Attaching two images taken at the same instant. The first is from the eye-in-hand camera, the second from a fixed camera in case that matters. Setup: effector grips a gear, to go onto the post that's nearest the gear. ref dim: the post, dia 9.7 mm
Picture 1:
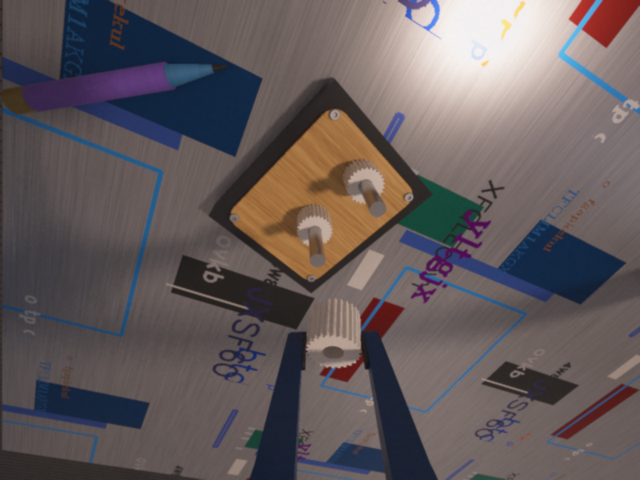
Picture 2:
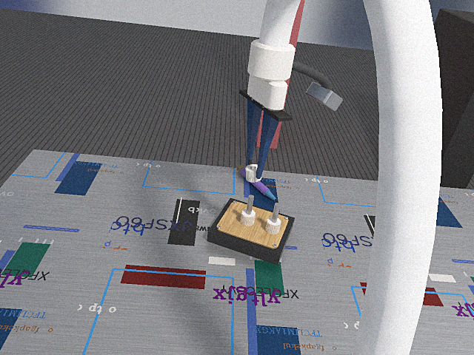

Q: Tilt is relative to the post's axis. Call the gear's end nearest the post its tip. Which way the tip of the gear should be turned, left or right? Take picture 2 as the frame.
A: It should be turned to the left.
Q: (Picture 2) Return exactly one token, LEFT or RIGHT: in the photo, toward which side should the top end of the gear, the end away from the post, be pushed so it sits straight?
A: RIGHT
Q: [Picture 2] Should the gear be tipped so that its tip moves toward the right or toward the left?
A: Its tip should move toward the left.
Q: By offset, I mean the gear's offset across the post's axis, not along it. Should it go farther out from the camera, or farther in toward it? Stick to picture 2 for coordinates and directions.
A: Farther out from the camera, 8 mm.
